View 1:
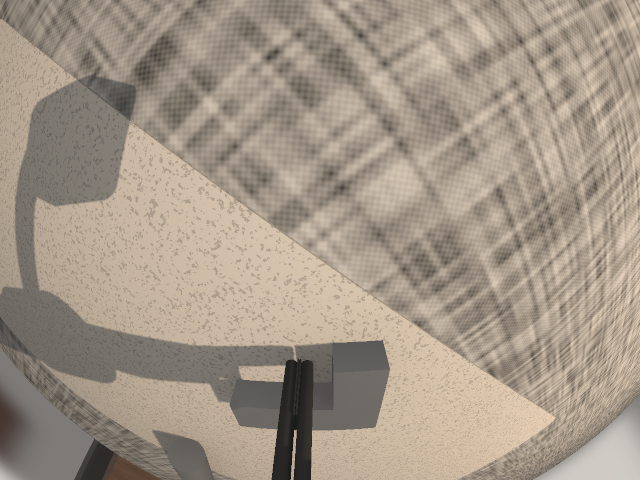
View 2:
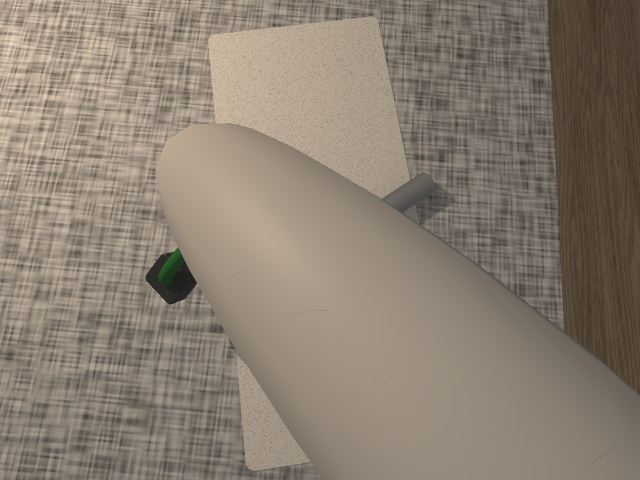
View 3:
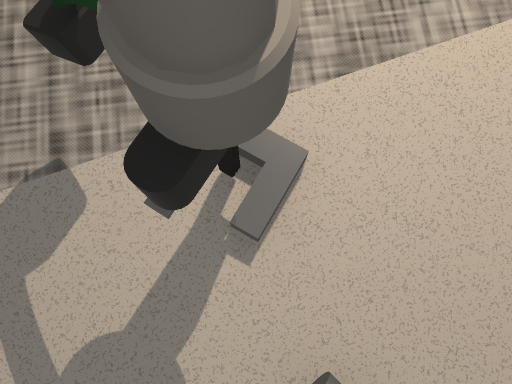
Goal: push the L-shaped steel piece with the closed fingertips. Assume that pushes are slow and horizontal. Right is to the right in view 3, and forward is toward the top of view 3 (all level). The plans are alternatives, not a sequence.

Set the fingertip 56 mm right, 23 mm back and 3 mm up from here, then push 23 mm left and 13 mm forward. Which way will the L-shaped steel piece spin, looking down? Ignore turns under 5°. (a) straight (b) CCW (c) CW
a

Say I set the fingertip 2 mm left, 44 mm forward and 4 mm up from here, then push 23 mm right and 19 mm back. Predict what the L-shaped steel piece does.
It slides, and turns clockwise by about 10° (seen from above).

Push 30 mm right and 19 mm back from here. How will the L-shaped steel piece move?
It slides, and turns counterclockwise by about 20° (seen from above).
